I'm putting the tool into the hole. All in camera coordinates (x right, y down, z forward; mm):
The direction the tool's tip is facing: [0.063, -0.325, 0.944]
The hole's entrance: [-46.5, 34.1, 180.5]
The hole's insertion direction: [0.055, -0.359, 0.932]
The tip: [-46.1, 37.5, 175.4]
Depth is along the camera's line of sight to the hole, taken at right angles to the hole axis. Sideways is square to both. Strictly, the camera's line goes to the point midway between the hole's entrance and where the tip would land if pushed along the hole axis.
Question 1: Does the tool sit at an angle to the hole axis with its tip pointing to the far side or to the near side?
Far side
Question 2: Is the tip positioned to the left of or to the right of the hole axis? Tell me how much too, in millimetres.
1.2 mm right
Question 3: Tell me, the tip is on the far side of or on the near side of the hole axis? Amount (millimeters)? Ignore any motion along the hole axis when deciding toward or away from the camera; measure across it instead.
0.8 mm to the far side
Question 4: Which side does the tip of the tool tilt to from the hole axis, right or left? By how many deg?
1 degree right
